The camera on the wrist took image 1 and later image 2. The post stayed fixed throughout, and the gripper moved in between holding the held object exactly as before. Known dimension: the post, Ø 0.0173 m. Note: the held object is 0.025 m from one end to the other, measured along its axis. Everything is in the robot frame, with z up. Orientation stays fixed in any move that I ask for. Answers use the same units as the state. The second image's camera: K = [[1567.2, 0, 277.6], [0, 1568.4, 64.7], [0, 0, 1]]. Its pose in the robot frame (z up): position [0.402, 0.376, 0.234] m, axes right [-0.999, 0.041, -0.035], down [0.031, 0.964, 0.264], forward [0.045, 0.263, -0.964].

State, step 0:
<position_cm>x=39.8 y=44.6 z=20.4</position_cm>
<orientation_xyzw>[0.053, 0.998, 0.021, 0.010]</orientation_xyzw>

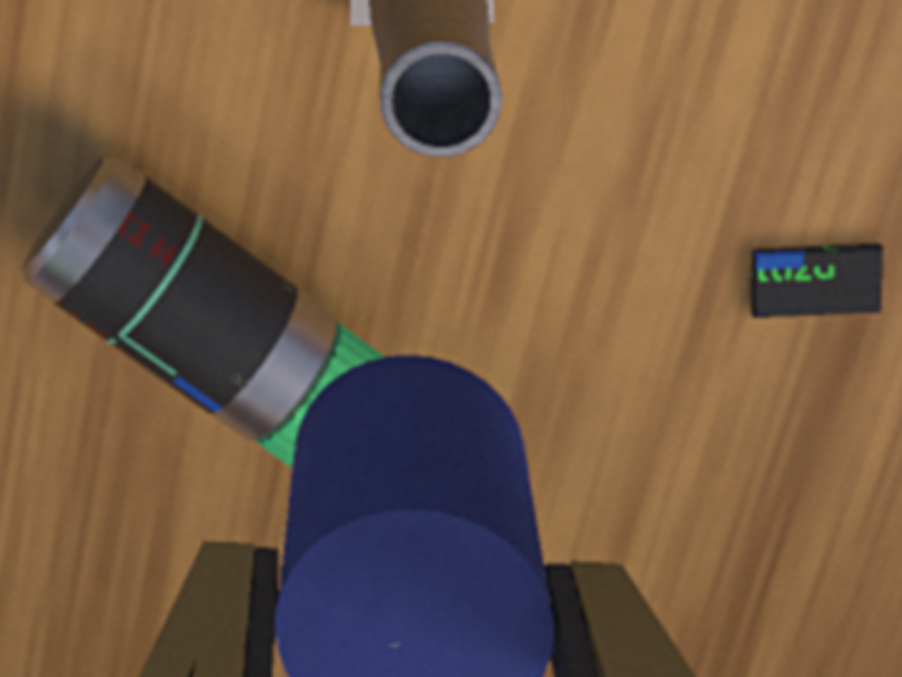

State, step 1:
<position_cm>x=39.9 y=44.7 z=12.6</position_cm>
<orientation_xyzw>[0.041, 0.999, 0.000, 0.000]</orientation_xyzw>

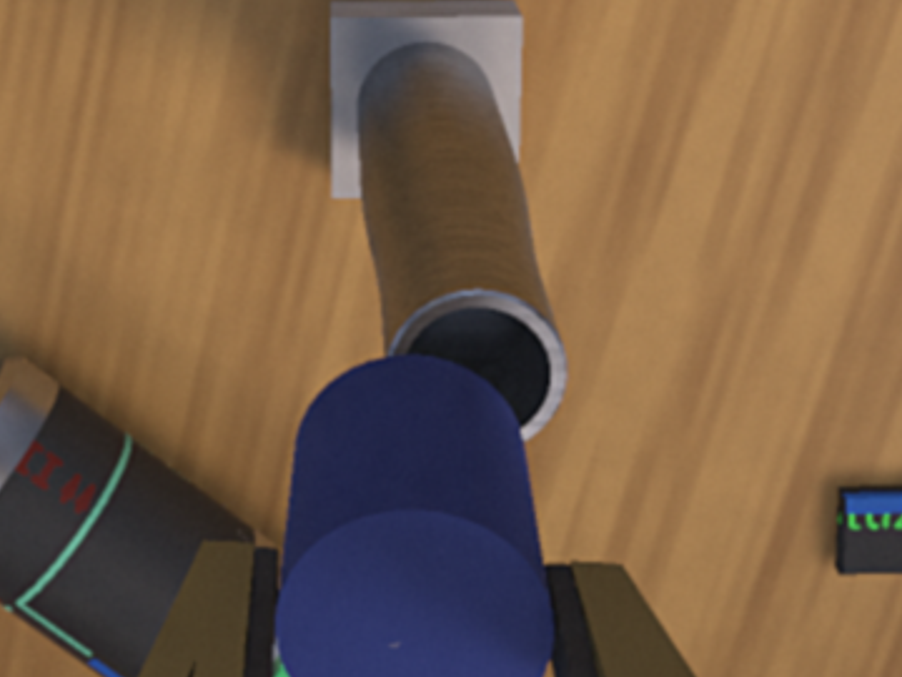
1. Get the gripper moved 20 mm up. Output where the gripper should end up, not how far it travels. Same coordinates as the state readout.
x=39.9 y=44.7 z=14.6
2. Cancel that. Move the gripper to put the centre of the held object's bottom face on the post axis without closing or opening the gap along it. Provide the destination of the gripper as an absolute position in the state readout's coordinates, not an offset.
x=39.2 y=44.5 z=12.6
